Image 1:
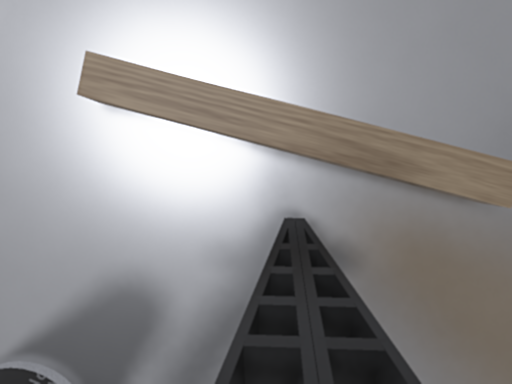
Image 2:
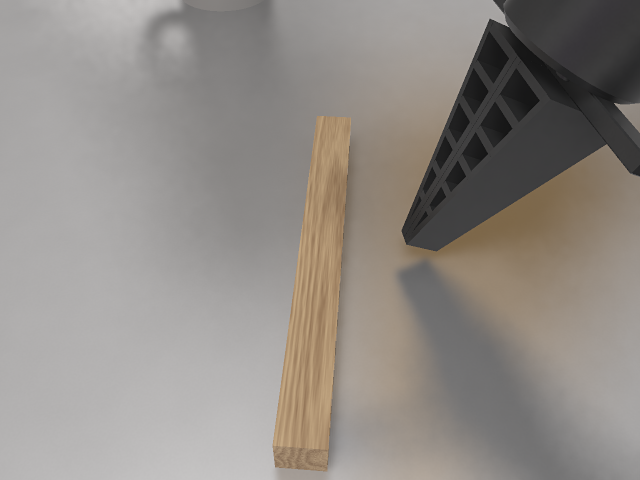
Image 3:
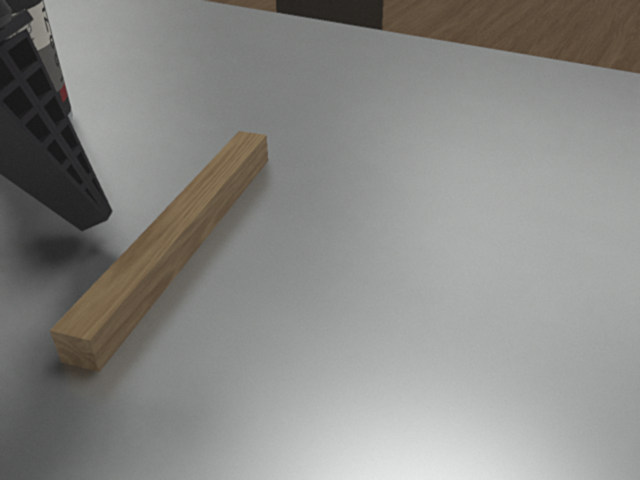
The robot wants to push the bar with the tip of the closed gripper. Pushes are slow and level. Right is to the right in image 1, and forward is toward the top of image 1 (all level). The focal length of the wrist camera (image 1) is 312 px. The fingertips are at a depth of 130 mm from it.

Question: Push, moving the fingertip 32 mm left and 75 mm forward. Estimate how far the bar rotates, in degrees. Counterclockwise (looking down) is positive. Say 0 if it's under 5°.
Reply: -22
